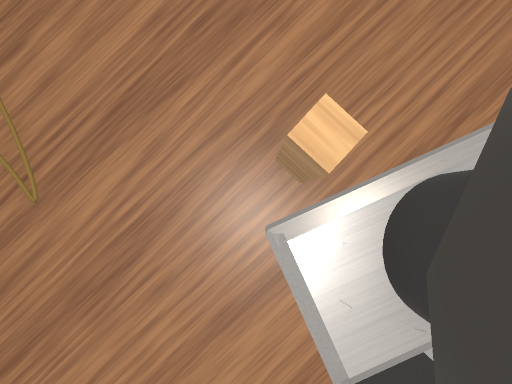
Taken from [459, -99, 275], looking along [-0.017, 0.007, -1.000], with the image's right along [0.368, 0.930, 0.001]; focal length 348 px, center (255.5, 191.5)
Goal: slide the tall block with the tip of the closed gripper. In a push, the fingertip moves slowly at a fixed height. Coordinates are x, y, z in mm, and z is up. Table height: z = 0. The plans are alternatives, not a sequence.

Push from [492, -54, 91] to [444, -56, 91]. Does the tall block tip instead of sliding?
Yes

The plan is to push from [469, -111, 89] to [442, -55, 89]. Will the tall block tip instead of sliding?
Yes
